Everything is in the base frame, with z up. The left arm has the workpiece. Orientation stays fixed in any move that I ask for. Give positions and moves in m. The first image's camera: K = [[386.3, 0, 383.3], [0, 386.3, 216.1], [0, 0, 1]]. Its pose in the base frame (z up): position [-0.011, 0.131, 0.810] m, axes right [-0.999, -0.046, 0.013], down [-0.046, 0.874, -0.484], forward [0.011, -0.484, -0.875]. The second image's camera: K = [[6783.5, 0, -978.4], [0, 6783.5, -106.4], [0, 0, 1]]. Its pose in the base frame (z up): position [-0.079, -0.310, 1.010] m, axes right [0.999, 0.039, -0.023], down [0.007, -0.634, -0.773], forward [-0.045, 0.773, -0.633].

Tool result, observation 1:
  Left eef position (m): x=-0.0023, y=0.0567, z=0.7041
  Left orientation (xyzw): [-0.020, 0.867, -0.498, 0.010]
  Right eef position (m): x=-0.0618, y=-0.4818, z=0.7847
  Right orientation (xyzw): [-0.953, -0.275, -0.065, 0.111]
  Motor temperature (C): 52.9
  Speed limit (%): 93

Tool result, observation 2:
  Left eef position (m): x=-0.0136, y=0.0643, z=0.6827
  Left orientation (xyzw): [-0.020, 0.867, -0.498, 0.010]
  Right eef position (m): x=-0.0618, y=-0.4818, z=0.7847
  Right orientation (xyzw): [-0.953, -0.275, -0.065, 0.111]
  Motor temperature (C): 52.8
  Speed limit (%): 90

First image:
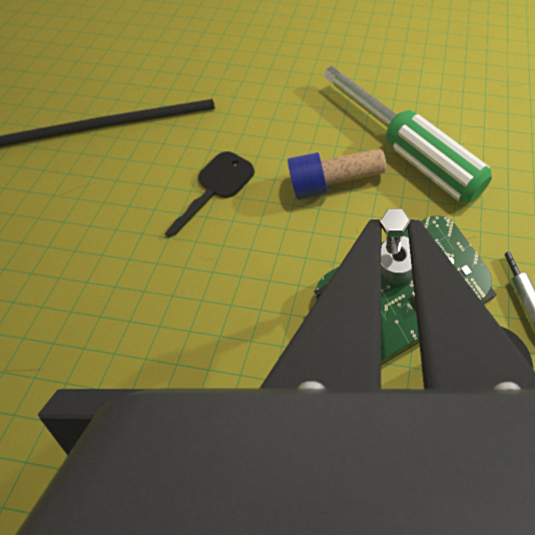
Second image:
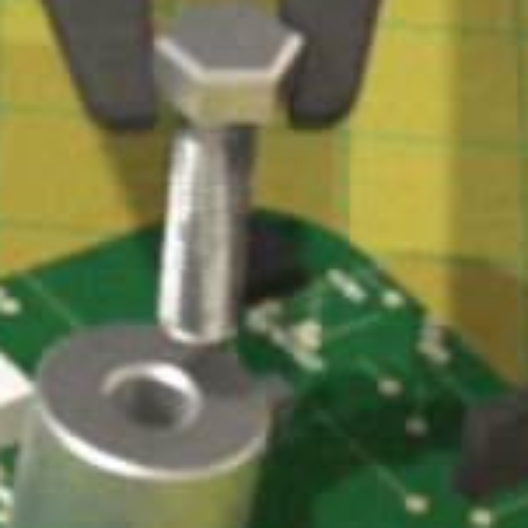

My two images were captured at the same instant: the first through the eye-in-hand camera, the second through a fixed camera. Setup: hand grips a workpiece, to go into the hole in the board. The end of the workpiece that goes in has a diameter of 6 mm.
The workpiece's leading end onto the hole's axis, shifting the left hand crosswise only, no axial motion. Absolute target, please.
x=-0.0159, y=0.0640, z=0.6829
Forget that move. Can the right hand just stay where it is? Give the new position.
x=-0.0618, y=-0.4818, z=0.7847
